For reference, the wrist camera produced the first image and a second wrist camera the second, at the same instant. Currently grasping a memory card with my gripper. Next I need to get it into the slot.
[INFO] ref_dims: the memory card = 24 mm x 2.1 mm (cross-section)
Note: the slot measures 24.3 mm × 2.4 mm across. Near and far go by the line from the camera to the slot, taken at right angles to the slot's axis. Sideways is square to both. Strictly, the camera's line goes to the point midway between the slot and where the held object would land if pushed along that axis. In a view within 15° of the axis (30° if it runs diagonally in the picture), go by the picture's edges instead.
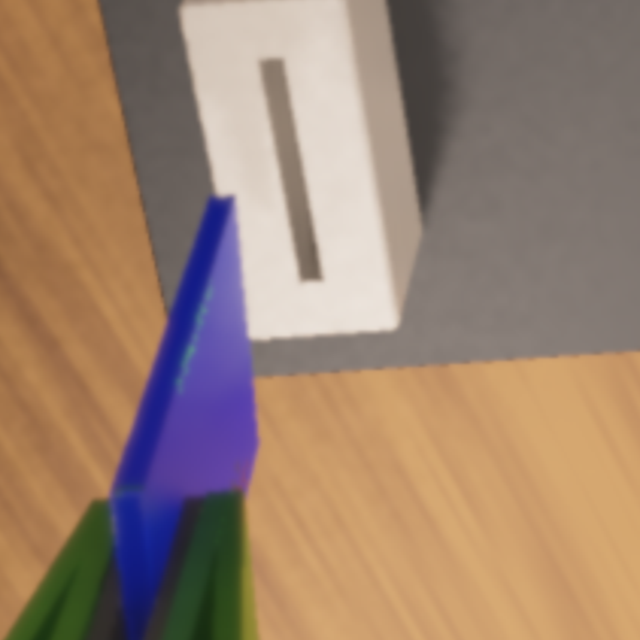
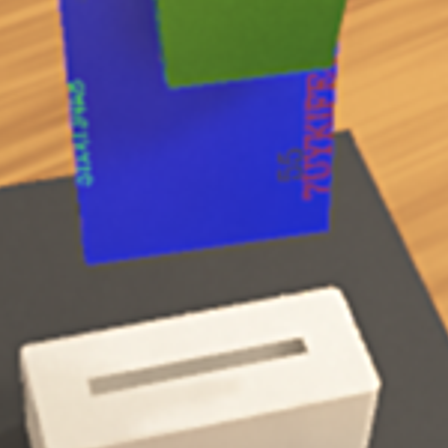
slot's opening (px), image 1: [291, 172]
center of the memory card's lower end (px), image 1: [235, 321]
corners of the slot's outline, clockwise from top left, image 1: [257, 59], [283, 57], [324, 281], [299, 283]
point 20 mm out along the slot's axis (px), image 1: [234, 321]
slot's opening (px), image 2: [199, 365]
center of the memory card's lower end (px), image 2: [206, 242]
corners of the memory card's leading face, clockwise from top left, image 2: [83, 251], [322, 218], [327, 232], [86, 266]
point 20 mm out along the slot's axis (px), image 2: [205, 240]
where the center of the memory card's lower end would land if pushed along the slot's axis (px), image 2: [200, 365]
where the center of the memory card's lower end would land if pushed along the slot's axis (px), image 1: [292, 174]
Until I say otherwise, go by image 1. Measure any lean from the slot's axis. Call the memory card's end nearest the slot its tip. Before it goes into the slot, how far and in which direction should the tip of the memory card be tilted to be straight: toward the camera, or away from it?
4° toward the camera
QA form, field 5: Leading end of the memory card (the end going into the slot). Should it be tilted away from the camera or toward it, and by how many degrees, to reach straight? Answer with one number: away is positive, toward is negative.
-4°
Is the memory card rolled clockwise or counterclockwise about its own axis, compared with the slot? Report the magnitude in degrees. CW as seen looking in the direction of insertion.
clockwise, 5°
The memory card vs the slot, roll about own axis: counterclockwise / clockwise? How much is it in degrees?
clockwise, 5°
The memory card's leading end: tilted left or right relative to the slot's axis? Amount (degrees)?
left, 4°
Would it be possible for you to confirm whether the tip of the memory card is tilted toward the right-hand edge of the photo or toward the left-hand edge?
It is tilted toward the left-hand edge.
